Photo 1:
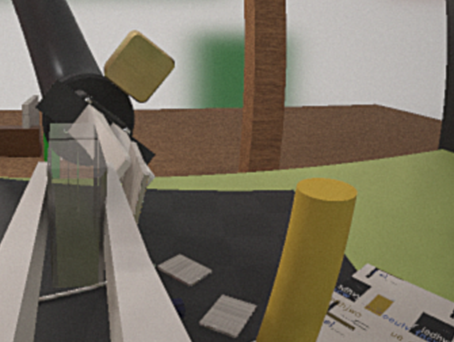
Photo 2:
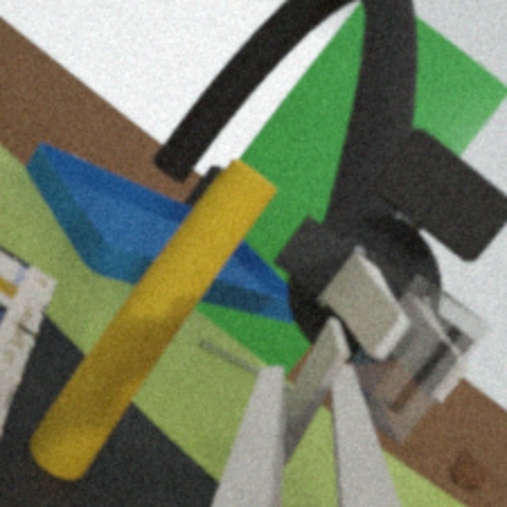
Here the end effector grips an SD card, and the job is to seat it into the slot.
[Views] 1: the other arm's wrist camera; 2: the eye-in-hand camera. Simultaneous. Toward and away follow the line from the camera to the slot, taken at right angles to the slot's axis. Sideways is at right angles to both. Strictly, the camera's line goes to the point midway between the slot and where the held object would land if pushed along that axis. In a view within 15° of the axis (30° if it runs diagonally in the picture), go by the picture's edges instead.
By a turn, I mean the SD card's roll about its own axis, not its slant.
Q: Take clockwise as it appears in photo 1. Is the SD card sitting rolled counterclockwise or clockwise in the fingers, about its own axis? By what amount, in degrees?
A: 30 deg counterclockwise
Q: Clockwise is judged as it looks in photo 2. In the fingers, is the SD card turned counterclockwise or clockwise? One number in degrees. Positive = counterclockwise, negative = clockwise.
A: -30
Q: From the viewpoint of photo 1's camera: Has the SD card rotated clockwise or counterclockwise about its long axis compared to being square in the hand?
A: Counterclockwise
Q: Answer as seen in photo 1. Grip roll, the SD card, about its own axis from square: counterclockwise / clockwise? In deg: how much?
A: 30 deg counterclockwise
